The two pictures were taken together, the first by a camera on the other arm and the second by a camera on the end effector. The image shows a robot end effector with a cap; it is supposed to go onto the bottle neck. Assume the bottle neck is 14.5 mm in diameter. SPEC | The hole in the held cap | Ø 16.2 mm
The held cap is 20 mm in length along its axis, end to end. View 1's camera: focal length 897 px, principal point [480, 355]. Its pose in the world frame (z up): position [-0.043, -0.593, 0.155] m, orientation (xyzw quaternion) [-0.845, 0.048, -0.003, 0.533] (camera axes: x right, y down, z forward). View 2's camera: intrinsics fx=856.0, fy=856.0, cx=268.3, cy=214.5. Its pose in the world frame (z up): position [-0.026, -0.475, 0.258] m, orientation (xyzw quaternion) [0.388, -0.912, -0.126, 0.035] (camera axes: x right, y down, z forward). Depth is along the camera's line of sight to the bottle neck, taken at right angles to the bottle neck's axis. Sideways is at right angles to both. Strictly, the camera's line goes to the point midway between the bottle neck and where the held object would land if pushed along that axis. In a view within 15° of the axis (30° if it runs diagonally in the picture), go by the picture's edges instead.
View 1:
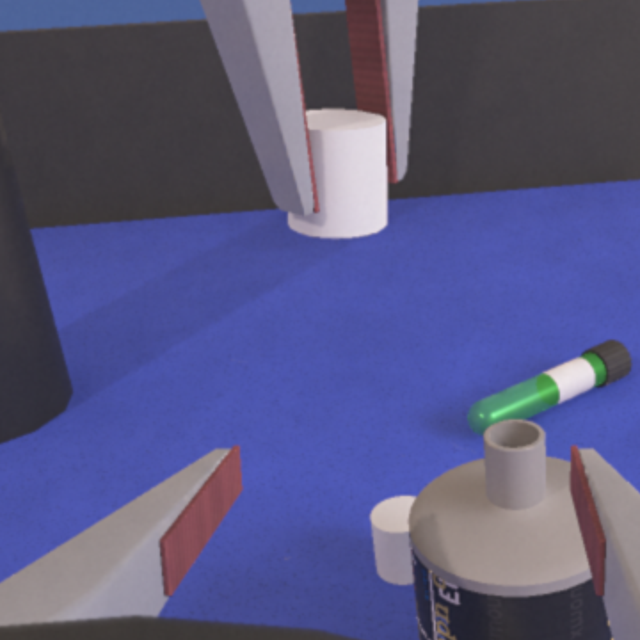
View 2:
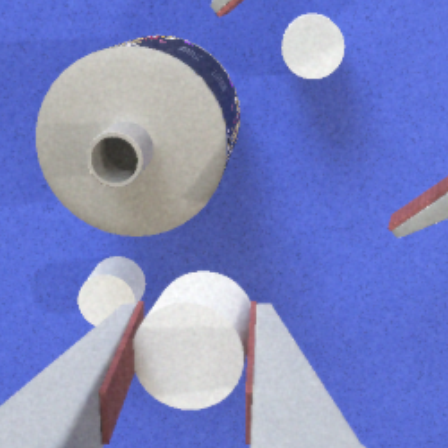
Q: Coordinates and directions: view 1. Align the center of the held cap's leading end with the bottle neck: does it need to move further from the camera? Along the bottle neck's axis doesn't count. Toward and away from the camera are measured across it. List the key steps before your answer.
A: View 1: leading end at [338, 223], bottle neck at [514, 434]
View 2: leading end at [205, 319], bottle neck at [114, 159]
Let g be the gap along the axis, d the offset away from view 1's camera, and s the offset to the right in view 1
s ≈ -34.4 mm
In view 1 it looks 42.9 mm out along the axis: 0.86 g + 0.51 d + 0.05 s = 42.9
In view 2 it looks 8.7 mm out along the axis: 0.28 g + 0.96 d + 0.02 s = 8.7
Solving: g = 55.7 mm, d = -6.5 mm
So: yes
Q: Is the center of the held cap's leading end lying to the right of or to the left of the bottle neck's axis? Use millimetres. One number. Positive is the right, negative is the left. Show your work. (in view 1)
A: Leading end at [338, 223], bottle neck at [514, 434]
Gap along the axis ≈ 55.7 mm
Pushed straight on, it lands at [366, 461]
Its miss has a component of 149.4 px to the left
Scale that way ≈ 4.35 px/mm
Offset = 149.4 / 4.35 = 34.3 mm
So: -34.3
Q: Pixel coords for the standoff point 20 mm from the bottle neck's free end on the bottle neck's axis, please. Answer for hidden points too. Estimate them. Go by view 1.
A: [511, 357]
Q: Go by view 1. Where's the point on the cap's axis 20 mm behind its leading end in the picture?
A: [334, 121]
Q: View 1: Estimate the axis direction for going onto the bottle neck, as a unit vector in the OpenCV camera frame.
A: [0.05, 0.90, 0.43]
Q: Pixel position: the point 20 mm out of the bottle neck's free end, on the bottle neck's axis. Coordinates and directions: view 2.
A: [96, 176]
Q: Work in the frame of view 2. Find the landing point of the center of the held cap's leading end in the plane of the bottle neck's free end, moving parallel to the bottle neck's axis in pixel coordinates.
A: [227, 238]
